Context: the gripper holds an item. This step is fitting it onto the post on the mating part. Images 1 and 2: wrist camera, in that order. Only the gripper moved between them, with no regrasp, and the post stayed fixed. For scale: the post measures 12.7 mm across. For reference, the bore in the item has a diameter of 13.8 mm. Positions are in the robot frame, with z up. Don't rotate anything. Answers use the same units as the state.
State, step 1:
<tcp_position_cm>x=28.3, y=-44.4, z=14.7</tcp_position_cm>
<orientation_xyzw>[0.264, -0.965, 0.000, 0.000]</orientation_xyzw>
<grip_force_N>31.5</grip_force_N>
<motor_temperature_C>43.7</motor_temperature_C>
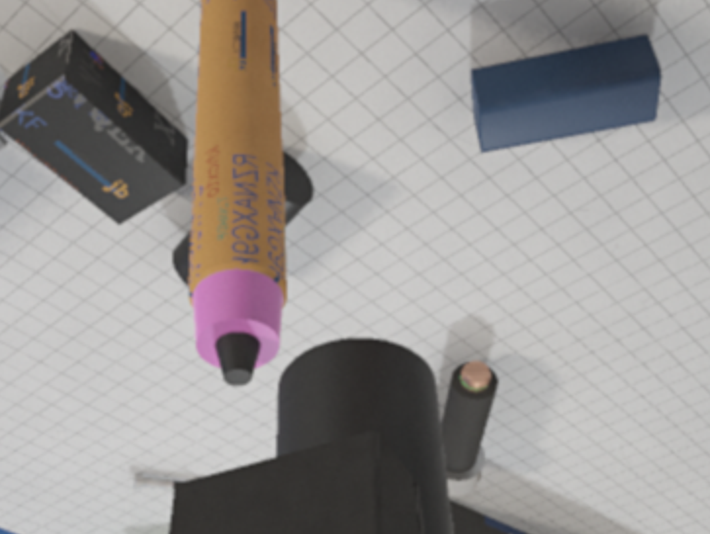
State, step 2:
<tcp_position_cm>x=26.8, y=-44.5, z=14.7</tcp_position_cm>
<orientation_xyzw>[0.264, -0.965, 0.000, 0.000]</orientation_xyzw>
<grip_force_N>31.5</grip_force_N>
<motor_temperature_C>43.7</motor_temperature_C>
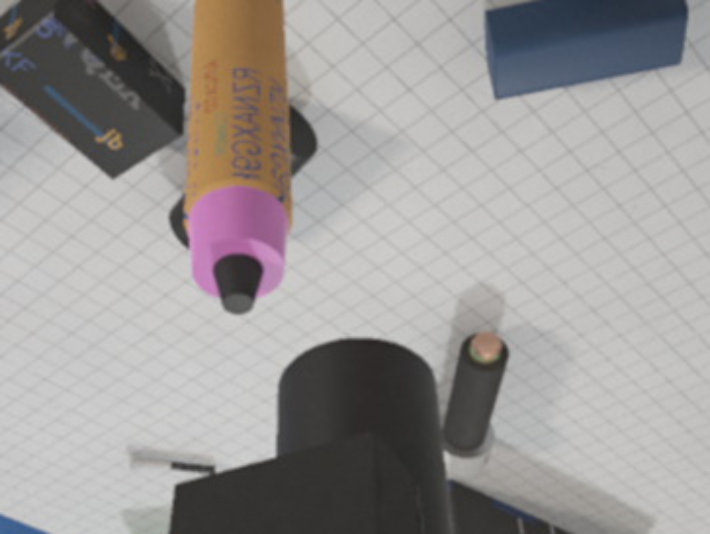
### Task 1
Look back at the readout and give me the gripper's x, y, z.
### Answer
x=26.8, y=-44.5, z=14.7
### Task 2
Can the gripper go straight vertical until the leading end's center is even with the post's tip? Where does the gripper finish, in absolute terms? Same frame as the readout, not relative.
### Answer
x=26.8, y=-44.5, z=13.5
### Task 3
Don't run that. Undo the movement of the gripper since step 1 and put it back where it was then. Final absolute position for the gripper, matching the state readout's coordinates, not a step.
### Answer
x=28.3, y=-44.4, z=14.7
